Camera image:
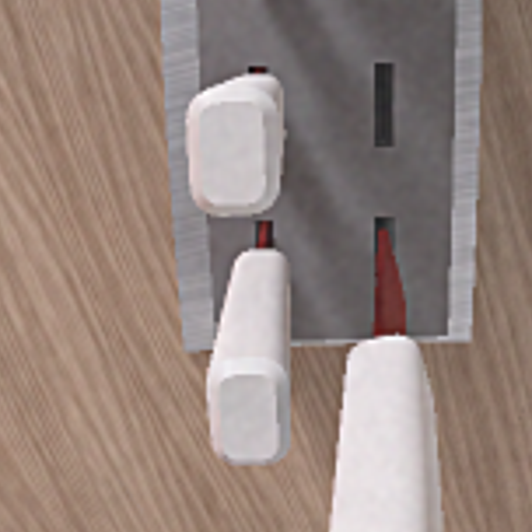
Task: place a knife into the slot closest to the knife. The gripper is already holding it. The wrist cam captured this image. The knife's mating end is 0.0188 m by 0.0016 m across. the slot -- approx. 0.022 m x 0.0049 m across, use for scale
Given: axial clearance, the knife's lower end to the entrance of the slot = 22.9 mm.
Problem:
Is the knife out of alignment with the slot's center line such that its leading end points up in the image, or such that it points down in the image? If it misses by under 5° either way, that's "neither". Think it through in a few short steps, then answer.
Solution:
Leading end at (392, 254)
50 mm back along its center line: (391, 351)
If it were straight, that would be at (423, 319)
The difference has a component of 31.9 px down in the image
At about 5.12 px/mm, that's 31.9 / 5.12 = 6.2 mm
Its back end leans asin(6.2 / 50) = 7° that way, so its leading end points up in the image
=> Up

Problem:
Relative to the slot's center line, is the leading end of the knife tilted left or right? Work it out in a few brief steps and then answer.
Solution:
Leading end at (392, 254)
50 mm back along its center line: (391, 351)
If it were straight, that would be at (423, 319)
The difference has a component of 31.1 px left
At about 5.41 px/mm, that's 31.1 / 5.41 = 5.7 mm
Its back end leans asin(5.7 / 50) = 7° that way, so its leading end points right
=> Right

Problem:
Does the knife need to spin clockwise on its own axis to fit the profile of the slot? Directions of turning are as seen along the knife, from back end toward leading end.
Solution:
Yes

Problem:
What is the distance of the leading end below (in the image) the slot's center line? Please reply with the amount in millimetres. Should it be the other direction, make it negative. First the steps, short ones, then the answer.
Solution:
Leading end at (392, 254), slot at (384, 256)
Gap along the axis ≈ 22.9 mm
Pushed straight in, it lands at (382, 233)
Its miss has a component of 23.0 px up in the image
Scale that way ≈ 3.62 px/mm
Offset = 23.0 / 3.62 = 6.4 mm
=> -6.4

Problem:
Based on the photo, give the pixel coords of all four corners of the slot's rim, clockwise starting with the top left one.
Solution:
(374, 216), (393, 216), (392, 295), (374, 296)

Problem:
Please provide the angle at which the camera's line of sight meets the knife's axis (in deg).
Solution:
21°

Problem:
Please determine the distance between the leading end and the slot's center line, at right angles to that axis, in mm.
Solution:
6.4 mm
